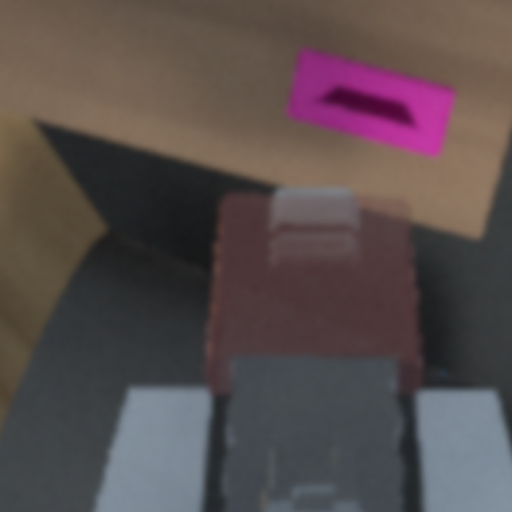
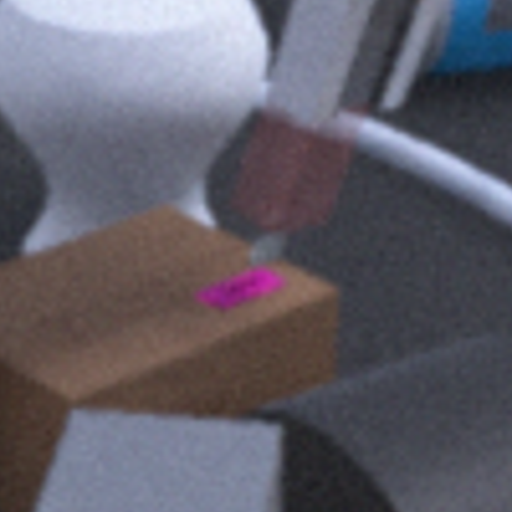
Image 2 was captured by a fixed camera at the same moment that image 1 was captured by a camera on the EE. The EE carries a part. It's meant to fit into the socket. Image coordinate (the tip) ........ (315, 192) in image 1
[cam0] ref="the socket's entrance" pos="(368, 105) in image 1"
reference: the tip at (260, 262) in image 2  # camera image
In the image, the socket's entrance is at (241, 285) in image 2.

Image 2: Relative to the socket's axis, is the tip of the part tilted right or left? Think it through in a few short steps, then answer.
Tip at (260, 262)
20 mm back along its center line: (297, 159)
If it were straight, that would be at (262, 154)
The difference has a component of 35.1 px right
At about 6.03 px/mm, that's 35.1 / 6.03 = 5.8 mm
Its back end leans asin(5.8 / 20) = 17° that way, so its tip points left
Answer: left

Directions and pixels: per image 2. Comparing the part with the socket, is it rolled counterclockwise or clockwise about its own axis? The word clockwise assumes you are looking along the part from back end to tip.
counterclockwise

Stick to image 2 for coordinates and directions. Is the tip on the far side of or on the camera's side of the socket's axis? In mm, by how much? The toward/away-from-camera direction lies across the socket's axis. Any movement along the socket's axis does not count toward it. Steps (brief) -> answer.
Image 2: tip at (260, 262), socket at (241, 285)
Image 1: tip at (315, 192), socket at (368, 105)
Let g be the gap along the axis, d the offset away from image 2's camera, and s the offset to the right in image 2
s ≈ 3.1 mm
In image 2 it looks 4.0 mm out along the axis: 0.89 g + 0.46 d = 4.0
In image 1 it looks 9.2 mm out along the axis: 0.29 g - 0.89 d + 0.36 s = 9.2
Solving: g = 7.9 mm, d = -6.5 mm
Answer: camera's side, 6.5 mm

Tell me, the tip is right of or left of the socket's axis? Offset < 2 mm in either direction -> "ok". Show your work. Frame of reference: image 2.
Tip at (260, 262), socket at (241, 285)
Gap along the axis ≈ 7.9 mm
Pushed straight in, it lands at (259, 303)
Its miss has a component of 17.8 px right
Scale that way ≈ 5.82 px/mm
Offset = 17.8 / 5.82 = 3.1 mm
Answer: right

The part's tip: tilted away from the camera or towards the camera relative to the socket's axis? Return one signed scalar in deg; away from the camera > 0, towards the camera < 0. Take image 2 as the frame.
-1
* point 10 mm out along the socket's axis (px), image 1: (350, 132)
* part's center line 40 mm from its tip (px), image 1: (313, 481)
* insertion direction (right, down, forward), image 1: [0.13, -0.43, 0.89]
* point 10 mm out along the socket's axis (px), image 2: (242, 233)
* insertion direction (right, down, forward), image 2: [-0.06, 0.88, 0.46]
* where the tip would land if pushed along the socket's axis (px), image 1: (331, 167)
